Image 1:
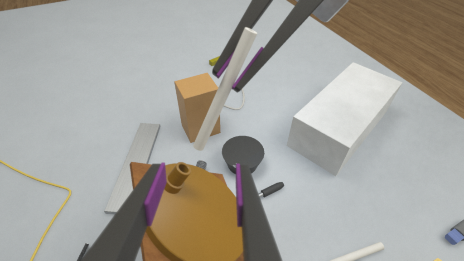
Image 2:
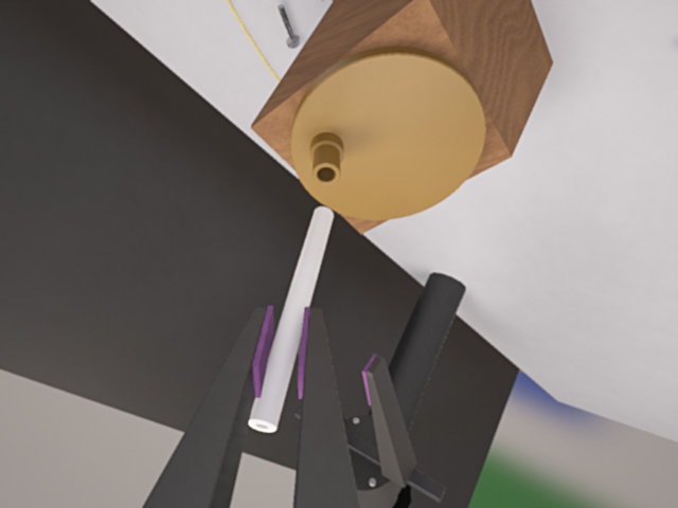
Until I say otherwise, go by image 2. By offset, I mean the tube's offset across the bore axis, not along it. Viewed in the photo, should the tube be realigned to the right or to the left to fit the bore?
Right
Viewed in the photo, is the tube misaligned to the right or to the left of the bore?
Left
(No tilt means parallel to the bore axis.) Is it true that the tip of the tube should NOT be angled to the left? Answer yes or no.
no
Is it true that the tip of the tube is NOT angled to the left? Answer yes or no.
yes
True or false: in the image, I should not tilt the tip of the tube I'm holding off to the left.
False
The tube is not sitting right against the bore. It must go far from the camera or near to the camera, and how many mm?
Near to the camera, by 1 mm.
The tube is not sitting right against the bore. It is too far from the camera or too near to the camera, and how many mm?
Too far from the camera, by 1 mm.
